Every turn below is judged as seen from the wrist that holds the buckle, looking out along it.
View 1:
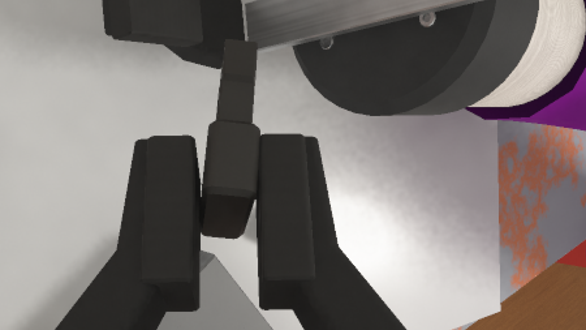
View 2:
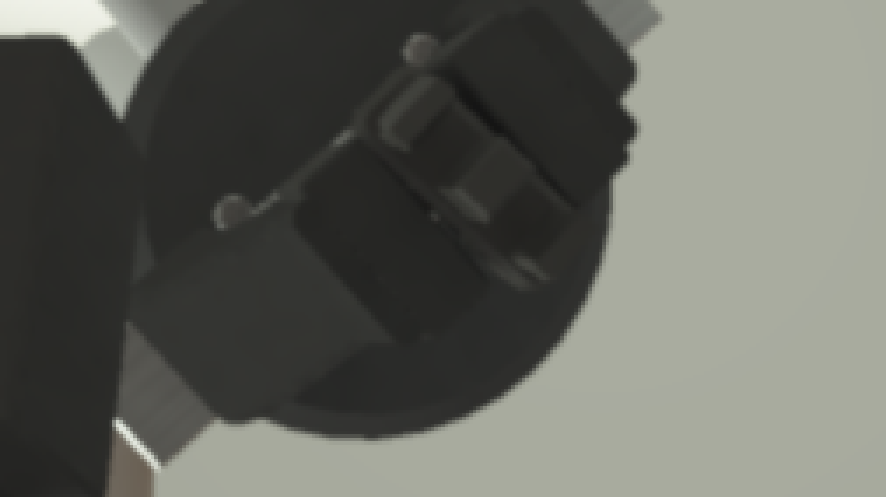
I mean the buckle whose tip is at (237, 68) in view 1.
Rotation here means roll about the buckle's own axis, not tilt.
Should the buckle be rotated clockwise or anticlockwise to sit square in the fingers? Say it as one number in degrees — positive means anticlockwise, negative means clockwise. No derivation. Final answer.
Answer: 5
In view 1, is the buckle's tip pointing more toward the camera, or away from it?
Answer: away
